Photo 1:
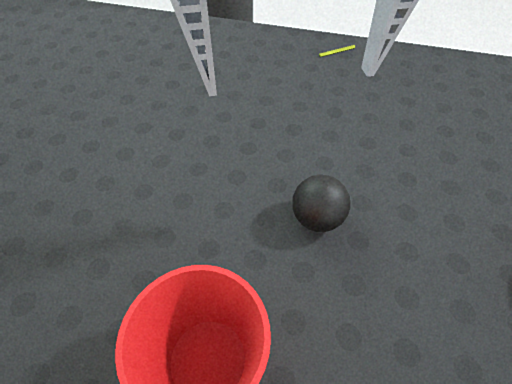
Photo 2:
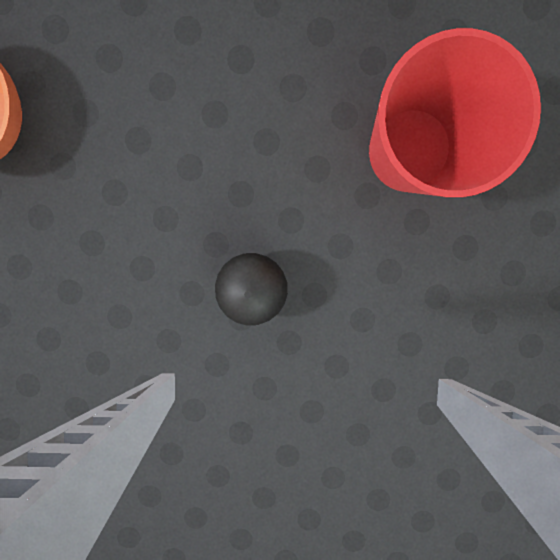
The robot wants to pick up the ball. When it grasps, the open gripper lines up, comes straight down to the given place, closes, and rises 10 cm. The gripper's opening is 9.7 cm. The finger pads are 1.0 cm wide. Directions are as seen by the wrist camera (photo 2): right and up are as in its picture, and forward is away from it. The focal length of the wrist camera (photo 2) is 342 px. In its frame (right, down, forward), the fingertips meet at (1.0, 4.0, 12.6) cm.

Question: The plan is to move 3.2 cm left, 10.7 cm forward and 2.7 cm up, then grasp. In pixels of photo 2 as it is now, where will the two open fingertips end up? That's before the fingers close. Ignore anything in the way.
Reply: (176, 298) and (319, 301)

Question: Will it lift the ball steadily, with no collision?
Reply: Yes

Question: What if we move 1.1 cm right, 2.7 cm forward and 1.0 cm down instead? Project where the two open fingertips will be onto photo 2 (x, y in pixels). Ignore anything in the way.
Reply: (217, 389) and (434, 393)

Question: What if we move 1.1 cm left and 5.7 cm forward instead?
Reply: (187, 353) and (368, 357)

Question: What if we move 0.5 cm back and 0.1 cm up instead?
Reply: (170, 387) and (445, 392)
